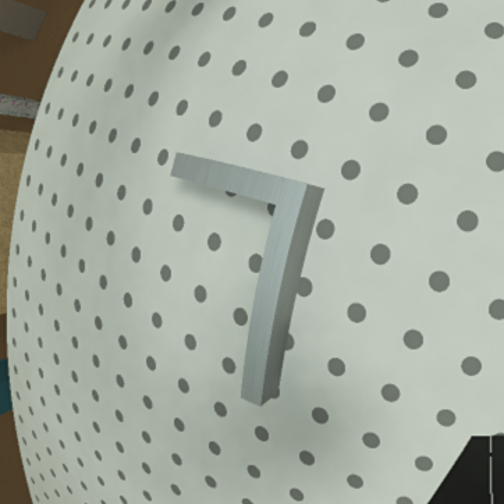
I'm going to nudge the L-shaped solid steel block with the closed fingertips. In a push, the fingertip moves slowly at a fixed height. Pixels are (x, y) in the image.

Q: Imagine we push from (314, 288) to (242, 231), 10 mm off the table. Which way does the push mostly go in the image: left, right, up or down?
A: left

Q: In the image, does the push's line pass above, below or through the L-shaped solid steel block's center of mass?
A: Through it

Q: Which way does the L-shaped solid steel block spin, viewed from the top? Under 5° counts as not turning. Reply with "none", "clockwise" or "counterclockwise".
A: none
